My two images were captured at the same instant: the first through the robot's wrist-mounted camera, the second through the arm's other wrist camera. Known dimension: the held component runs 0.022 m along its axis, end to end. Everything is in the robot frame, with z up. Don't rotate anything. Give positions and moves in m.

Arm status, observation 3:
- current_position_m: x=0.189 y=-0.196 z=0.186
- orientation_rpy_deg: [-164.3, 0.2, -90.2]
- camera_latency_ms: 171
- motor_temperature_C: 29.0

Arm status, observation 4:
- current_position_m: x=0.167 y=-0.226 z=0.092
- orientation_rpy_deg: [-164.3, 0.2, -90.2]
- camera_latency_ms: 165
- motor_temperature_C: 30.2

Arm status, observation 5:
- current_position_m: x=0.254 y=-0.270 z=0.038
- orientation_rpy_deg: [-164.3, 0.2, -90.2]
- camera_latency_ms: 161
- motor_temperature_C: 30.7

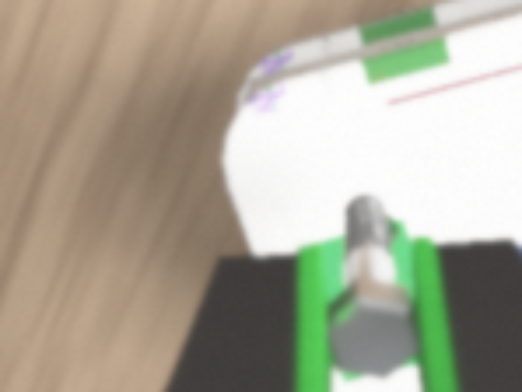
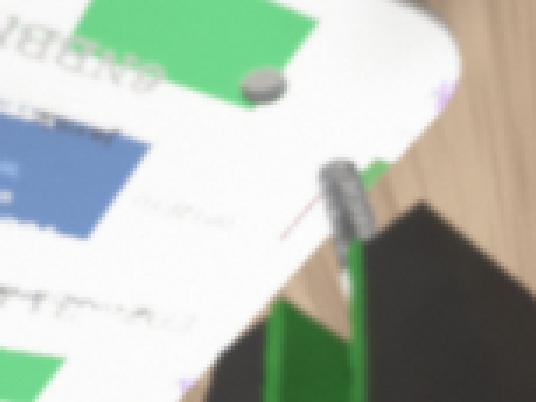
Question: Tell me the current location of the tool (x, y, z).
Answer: x=0.254 y=-0.270 z=0.038
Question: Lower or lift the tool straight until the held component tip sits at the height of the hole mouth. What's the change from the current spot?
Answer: x=0.000 y=0.000 z=-0.008
